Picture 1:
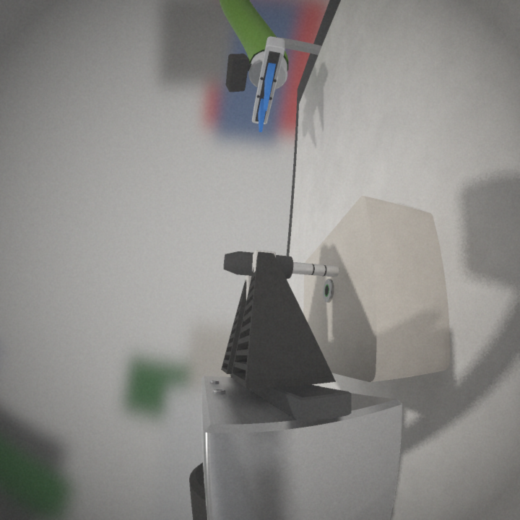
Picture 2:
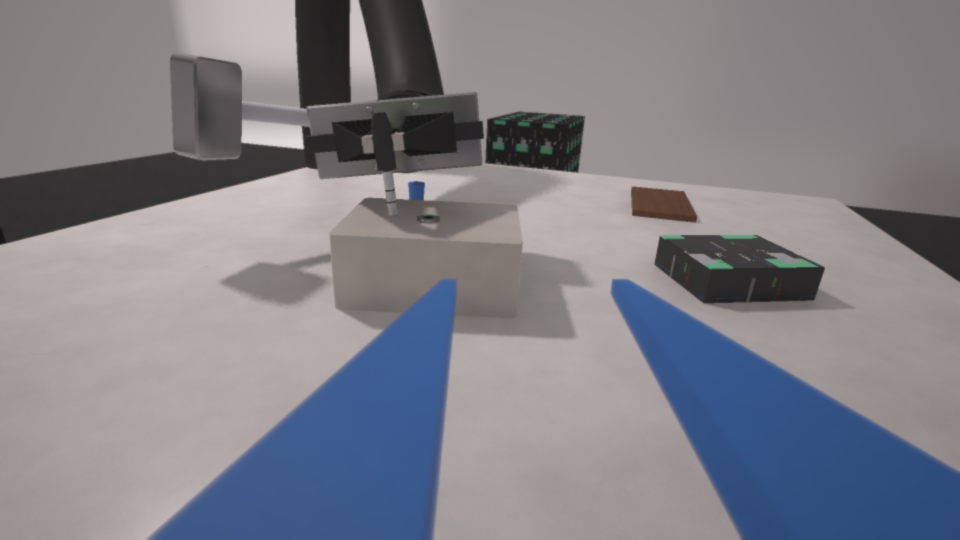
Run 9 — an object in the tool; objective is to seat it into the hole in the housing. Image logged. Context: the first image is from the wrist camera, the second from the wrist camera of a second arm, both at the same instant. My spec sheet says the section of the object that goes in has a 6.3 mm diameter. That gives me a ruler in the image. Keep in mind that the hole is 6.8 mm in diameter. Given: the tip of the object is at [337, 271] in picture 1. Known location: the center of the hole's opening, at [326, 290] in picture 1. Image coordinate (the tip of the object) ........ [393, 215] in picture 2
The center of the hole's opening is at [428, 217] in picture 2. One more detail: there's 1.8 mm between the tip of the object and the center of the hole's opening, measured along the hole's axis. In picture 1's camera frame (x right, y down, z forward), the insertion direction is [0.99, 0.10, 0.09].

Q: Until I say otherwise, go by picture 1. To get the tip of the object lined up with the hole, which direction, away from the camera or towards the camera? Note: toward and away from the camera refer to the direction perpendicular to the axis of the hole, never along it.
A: away
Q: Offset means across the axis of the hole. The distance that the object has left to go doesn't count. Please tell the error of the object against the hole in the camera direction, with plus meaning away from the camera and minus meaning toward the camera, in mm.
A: -20 mm
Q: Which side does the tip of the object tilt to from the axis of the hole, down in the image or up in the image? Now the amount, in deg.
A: up, 1°
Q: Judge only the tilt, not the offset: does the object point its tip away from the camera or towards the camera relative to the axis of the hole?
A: away
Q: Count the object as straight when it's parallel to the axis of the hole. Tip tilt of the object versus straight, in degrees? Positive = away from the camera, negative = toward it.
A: +8°
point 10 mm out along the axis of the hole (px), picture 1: [312, 289]
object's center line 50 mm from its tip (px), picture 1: [252, 264]
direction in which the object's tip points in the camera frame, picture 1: [0.97, 0.09, 0.22]
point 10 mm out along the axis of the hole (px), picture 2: [428, 202]
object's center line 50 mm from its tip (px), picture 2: [382, 137]
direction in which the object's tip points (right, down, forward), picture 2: [0.08, 0.94, 0.32]
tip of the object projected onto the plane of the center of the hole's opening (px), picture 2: [393, 218]
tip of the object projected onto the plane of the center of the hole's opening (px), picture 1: [340, 272]
